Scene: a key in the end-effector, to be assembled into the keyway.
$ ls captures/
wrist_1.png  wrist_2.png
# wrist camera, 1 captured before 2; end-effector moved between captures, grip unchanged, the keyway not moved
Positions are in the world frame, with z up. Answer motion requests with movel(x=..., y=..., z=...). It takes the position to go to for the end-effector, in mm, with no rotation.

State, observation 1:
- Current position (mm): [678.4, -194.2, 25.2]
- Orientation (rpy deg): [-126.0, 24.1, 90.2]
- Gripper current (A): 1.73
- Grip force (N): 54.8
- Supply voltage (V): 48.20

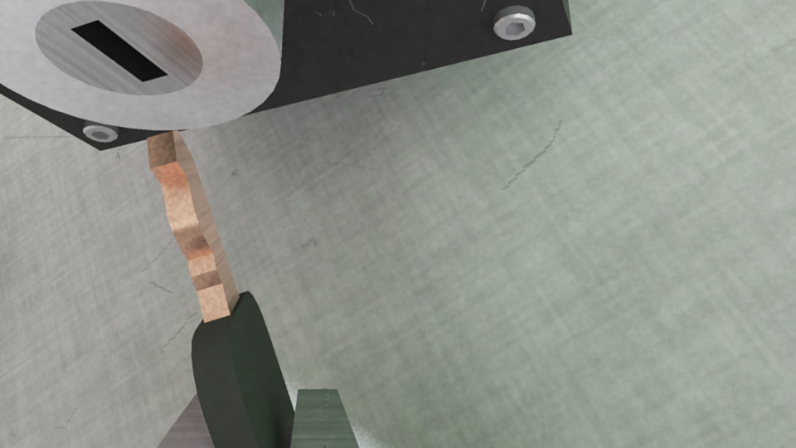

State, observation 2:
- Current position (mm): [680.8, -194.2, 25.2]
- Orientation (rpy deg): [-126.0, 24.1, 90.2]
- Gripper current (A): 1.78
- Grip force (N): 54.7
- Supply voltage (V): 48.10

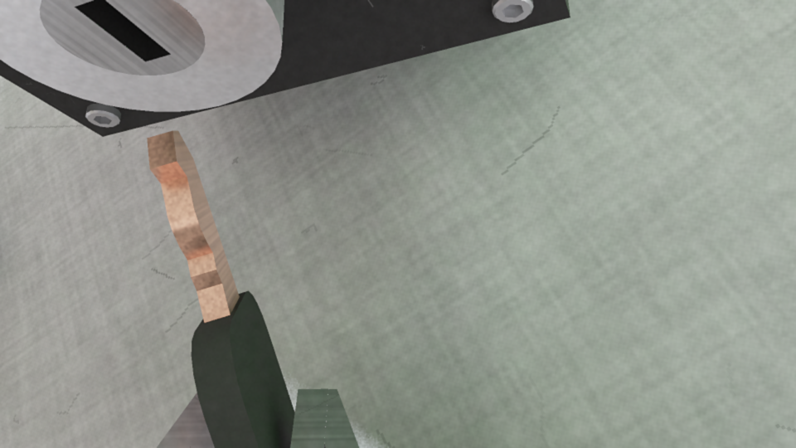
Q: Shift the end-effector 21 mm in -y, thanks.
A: movel(x=680.8, y=-215.2, z=25.2)

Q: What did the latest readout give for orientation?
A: [-126.0, 24.1, 90.2]

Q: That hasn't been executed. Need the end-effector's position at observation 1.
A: [678.4, -194.2, 25.2]
